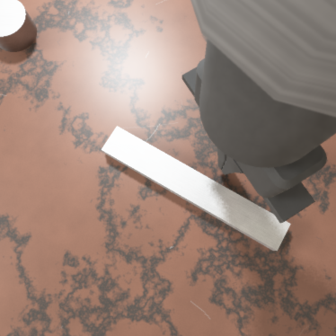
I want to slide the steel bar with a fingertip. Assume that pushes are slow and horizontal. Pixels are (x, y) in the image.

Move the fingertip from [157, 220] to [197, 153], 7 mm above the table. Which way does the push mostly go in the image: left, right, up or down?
up

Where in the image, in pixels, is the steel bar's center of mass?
[193, 186]

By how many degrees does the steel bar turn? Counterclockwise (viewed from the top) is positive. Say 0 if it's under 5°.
-31
